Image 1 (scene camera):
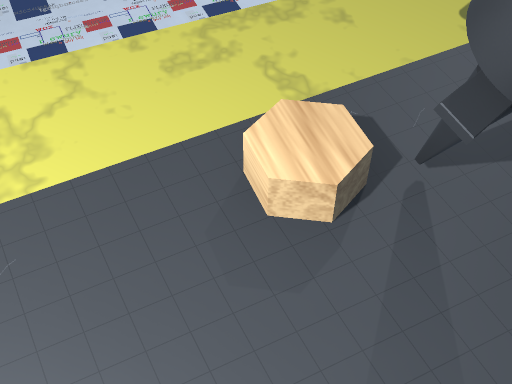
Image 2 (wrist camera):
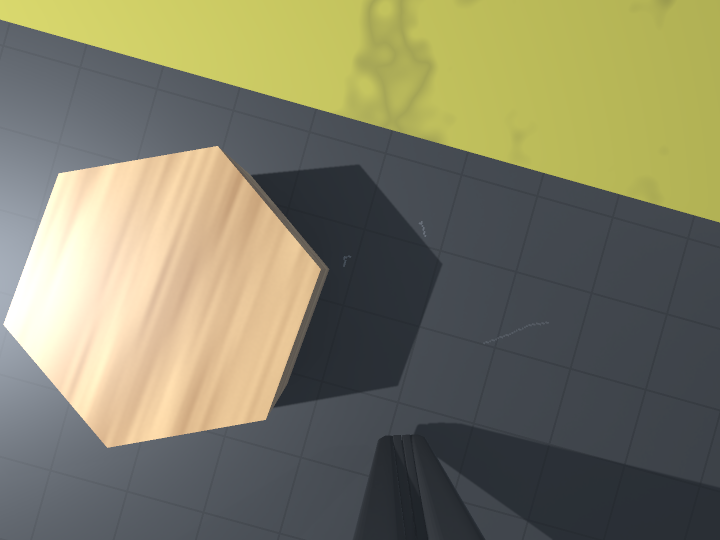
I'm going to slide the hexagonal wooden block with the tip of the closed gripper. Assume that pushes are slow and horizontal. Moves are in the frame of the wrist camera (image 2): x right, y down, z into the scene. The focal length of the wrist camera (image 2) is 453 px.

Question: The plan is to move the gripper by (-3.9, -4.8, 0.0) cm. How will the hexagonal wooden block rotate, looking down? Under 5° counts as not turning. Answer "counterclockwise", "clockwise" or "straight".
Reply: counterclockwise

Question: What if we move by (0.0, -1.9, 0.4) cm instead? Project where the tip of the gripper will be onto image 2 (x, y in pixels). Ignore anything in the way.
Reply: (399, 364)

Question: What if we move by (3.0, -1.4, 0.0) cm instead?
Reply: (516, 388)

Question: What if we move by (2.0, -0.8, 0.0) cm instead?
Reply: (476, 409)
